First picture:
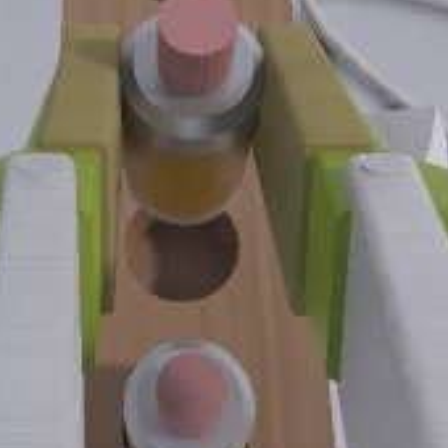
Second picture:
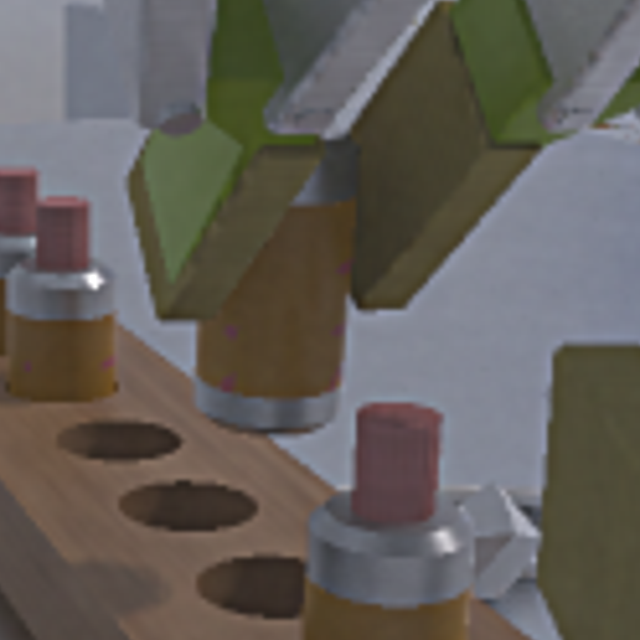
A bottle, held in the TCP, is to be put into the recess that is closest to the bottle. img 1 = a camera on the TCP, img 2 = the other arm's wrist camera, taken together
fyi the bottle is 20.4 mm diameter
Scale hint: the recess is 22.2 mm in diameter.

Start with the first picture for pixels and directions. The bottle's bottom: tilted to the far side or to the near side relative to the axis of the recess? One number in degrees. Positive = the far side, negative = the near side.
2

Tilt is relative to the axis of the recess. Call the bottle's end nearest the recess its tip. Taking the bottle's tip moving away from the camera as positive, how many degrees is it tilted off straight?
2°

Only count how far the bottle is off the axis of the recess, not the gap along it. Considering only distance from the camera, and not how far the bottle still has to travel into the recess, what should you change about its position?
Move it closer to the camera

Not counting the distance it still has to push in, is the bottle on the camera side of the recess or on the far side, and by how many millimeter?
On the far side, 5.1 mm.

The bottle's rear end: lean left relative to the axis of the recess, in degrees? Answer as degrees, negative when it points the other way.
-1
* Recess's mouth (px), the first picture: (181,244)
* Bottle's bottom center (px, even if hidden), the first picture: (183,171)
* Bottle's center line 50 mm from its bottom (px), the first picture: (197,29)
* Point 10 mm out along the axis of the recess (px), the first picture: (182,226)
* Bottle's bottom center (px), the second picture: (266,416)
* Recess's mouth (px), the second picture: (273,585)
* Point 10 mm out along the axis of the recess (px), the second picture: (276,519)
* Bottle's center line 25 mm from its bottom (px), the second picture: (277,241)
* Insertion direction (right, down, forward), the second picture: [-0.02, 0.96, 0.29]
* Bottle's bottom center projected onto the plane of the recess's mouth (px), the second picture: (259,572)
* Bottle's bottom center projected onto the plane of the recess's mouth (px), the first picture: (180,218)
